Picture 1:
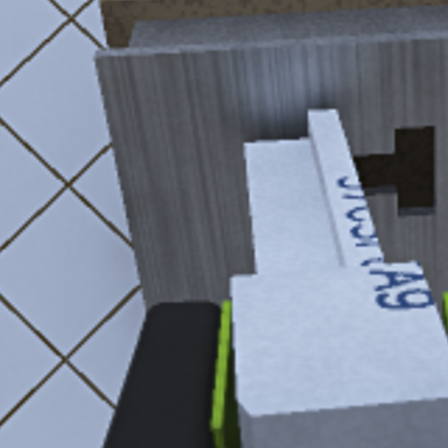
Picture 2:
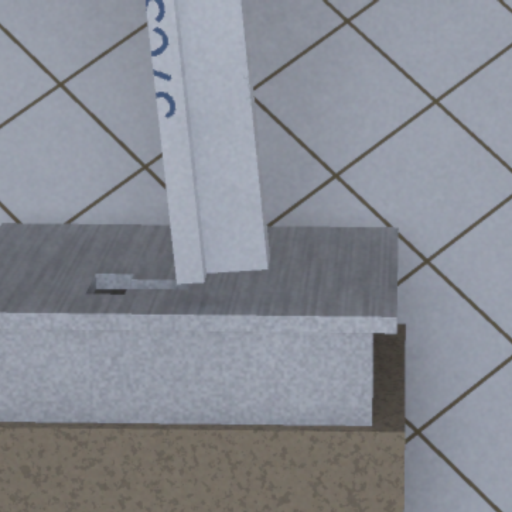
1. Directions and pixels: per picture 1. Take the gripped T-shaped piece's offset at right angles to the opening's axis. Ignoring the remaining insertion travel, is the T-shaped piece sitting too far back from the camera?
No.
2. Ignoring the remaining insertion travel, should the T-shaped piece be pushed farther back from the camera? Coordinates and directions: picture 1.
Yes.
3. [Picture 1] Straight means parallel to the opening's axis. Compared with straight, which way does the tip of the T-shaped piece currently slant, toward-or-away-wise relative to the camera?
Away from the camera
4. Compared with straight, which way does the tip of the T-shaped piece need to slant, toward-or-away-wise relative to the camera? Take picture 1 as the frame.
Toward the camera
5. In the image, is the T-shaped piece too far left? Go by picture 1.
Yes
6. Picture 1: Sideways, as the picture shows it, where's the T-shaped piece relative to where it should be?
Too far left
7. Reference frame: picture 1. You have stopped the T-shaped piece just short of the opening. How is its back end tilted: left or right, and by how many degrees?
Right, 5°
